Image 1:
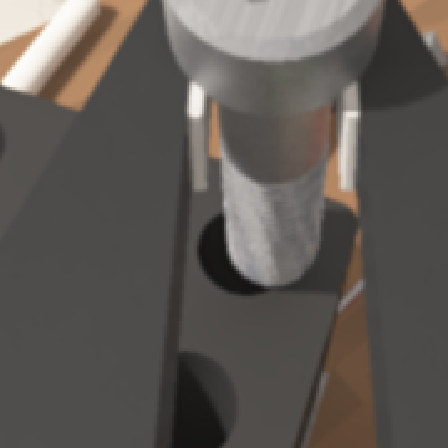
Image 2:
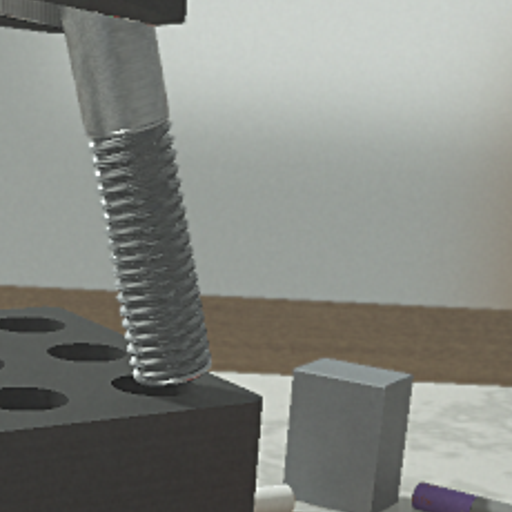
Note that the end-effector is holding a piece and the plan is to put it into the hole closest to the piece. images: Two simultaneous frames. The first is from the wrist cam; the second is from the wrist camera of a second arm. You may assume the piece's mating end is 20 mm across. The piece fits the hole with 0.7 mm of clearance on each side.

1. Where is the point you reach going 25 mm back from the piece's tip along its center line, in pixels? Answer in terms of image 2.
[154, 272]

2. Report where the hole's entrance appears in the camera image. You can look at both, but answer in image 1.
[245, 250]

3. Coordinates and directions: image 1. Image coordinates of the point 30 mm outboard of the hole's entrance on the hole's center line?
[256, 168]

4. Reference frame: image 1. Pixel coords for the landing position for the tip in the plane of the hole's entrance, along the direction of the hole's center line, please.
[271, 252]

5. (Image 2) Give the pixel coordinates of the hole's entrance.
[154, 384]

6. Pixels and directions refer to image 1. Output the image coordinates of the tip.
[273, 240]

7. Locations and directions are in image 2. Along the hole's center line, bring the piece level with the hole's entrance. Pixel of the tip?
[172, 389]

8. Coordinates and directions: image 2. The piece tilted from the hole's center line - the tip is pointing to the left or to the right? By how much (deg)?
13° right

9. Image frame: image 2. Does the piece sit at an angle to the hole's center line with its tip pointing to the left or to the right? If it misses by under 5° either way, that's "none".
right

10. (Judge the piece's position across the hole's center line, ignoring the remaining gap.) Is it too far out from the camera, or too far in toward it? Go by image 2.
Too far in toward the camera, 3.9 mm.

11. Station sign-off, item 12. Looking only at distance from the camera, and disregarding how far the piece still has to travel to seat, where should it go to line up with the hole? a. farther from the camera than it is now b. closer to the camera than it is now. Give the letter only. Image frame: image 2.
a

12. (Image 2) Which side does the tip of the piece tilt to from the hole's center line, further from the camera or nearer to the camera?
further

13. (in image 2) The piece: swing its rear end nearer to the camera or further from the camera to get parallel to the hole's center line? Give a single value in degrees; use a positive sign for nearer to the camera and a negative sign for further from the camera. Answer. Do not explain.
-7

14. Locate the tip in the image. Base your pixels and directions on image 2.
[173, 371]

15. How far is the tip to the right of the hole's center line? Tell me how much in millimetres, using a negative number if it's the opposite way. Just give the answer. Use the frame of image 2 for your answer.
4.4

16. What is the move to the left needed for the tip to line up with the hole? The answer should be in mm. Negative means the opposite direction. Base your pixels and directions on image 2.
4.4

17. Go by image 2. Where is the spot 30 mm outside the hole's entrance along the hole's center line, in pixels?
[160, 261]

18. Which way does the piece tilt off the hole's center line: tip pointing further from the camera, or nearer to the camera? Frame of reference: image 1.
further

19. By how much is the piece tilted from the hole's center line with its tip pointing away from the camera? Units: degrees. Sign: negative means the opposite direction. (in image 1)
14
